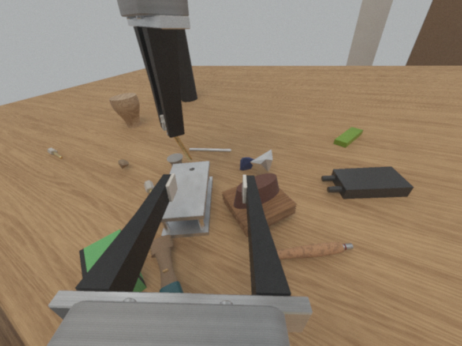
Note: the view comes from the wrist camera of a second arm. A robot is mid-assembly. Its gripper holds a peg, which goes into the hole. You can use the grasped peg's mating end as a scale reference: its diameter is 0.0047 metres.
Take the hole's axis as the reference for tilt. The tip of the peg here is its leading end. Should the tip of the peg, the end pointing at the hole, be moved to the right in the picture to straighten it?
No
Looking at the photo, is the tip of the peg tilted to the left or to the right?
To the right.
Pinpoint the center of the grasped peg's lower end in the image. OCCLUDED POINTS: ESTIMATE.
(190, 160)
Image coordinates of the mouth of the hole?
(192, 169)
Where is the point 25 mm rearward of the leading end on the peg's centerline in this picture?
(179, 142)
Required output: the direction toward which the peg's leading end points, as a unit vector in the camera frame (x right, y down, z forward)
[0.36, 0.72, 0.60]
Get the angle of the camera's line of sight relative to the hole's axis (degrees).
55.5°
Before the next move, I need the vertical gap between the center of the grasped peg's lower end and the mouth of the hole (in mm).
11 mm
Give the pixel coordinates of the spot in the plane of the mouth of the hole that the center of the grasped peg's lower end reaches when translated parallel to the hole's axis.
(192, 167)
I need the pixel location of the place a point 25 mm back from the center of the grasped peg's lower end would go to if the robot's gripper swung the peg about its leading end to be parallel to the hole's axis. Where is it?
(185, 140)
